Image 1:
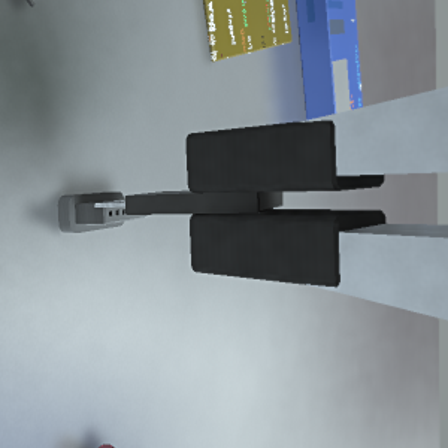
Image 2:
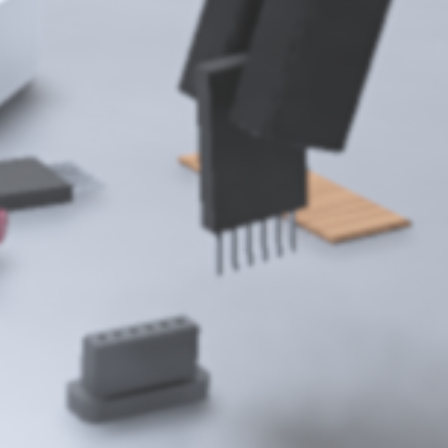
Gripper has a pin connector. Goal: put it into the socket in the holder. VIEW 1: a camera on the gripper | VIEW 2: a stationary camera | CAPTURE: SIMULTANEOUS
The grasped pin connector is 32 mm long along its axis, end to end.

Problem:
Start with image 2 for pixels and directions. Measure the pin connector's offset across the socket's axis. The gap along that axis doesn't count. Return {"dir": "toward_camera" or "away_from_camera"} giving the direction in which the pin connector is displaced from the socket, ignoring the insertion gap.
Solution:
{"dir": "away_from_camera"}
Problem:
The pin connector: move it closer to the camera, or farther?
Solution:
Closer
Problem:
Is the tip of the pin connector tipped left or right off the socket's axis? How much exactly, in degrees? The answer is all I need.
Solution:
right, 5°
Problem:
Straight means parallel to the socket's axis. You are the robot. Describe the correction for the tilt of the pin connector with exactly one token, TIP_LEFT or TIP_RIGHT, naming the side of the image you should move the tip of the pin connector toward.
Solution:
TIP_LEFT
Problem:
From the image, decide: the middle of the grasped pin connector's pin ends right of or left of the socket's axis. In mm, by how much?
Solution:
right, 16 mm
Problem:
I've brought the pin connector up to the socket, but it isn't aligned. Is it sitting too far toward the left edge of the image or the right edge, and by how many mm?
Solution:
The right edge, 16 mm
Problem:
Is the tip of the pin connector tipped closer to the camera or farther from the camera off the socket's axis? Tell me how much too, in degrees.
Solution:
farther, 4°
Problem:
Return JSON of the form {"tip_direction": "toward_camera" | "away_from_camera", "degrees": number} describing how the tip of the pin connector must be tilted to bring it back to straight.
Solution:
{"tip_direction": "toward_camera", "degrees": 4}
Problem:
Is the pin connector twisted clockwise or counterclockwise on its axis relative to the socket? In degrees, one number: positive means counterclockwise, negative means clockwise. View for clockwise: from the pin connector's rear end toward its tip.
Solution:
0
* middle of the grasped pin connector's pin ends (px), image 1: [112, 203]
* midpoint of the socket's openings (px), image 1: [127, 211]
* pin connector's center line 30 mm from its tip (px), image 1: [260, 199]
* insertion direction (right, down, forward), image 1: [-0.87, 0.01, 0.50]
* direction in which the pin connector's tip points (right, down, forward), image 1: [-0.91, 0.02, 0.41]
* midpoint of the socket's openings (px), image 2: [141, 329]
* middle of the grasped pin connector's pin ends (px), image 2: [256, 262]
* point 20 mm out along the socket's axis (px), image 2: [148, 198]
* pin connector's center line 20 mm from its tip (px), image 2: [253, 136]
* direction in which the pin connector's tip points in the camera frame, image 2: [0.01, 0.92, 0.40]
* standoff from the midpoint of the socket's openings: 8 mm
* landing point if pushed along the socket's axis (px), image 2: [253, 315]
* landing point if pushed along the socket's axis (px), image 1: [79, 203]
